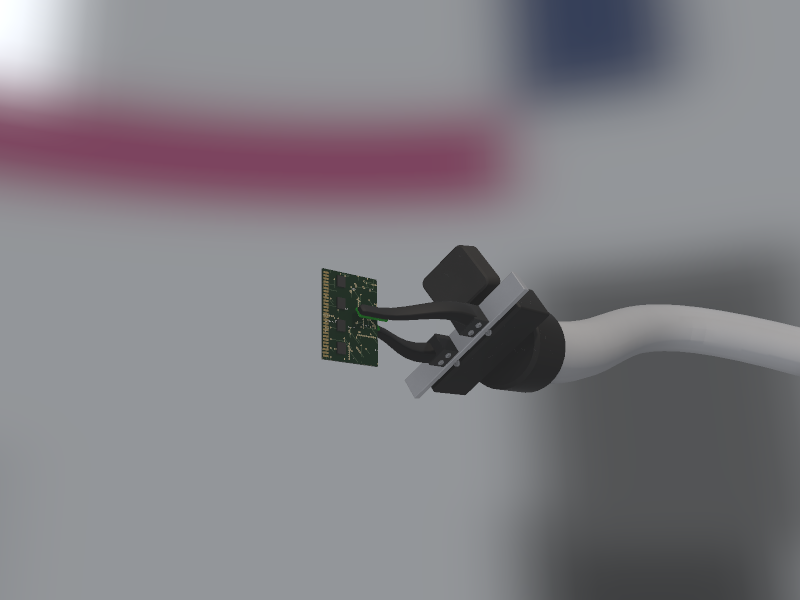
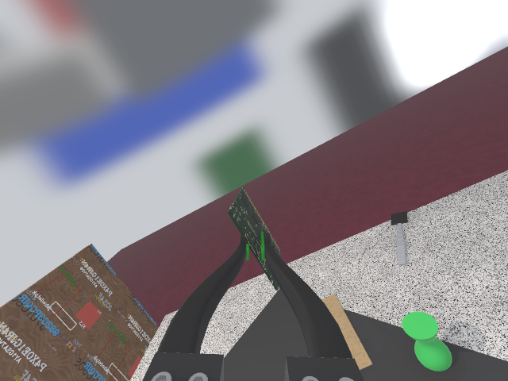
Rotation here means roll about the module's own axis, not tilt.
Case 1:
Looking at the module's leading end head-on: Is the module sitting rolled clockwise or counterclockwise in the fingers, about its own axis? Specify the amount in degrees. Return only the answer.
clockwise, 31°
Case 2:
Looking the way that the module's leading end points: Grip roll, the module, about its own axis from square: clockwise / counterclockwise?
counterclockwise
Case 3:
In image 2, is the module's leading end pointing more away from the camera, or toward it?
away
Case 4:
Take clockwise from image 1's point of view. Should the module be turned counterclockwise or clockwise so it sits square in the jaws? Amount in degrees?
counterclockwise, 31°
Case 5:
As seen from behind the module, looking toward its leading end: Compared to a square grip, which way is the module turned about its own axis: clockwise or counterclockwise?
counterclockwise
